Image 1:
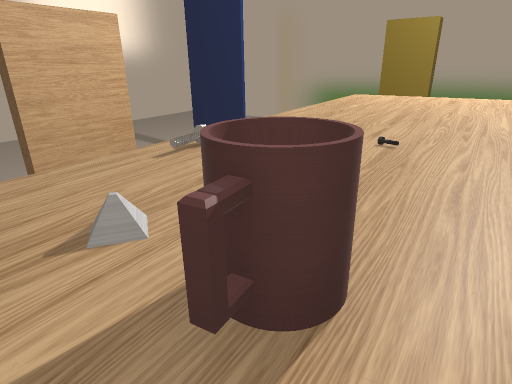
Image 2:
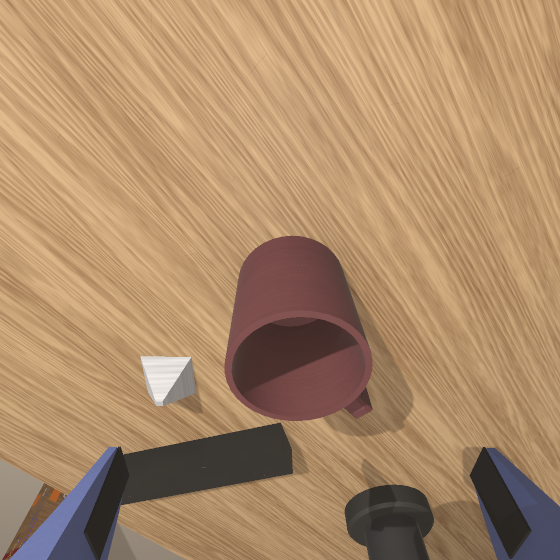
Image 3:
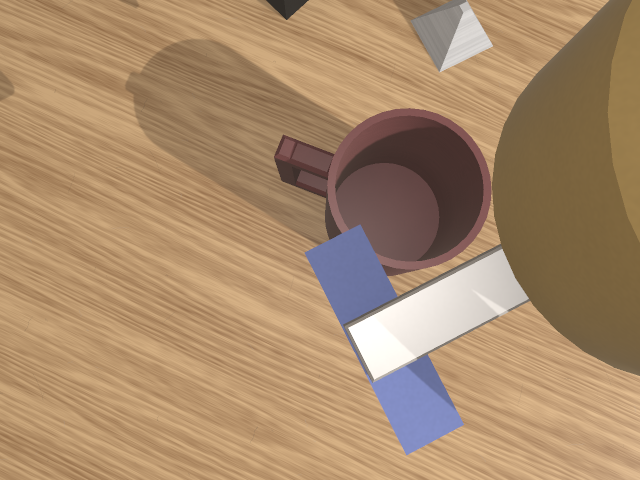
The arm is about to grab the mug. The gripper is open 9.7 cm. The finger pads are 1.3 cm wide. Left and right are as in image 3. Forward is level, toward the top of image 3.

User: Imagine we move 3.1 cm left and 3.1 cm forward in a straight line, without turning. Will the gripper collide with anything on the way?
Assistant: No.
